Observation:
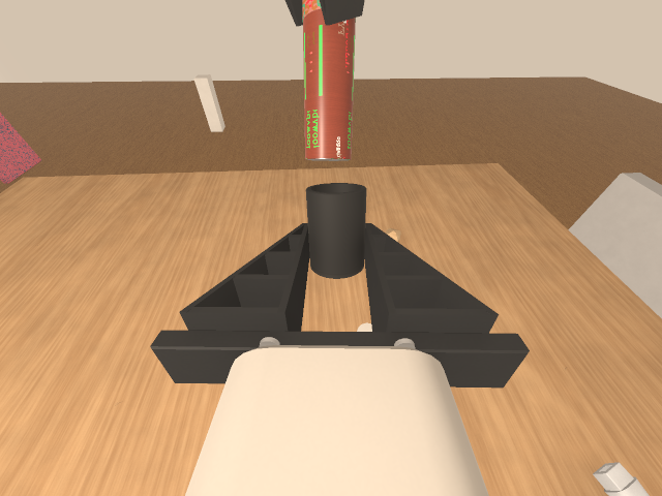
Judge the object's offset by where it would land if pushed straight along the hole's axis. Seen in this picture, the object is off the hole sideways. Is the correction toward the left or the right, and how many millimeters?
Toward the right, 3 mm
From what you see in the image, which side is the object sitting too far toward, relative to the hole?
The left
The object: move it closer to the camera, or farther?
Closer
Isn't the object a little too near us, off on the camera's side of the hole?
No
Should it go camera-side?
Yes.
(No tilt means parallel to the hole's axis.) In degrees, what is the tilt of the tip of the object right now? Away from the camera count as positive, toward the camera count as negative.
-6°
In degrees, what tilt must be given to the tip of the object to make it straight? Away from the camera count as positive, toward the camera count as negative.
+6°
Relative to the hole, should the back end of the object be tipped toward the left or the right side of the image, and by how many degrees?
Toward the left side, 2 degrees
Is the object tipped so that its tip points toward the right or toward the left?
Its tip points toward the left.
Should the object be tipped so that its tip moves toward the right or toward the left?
Its tip should move toward the right.
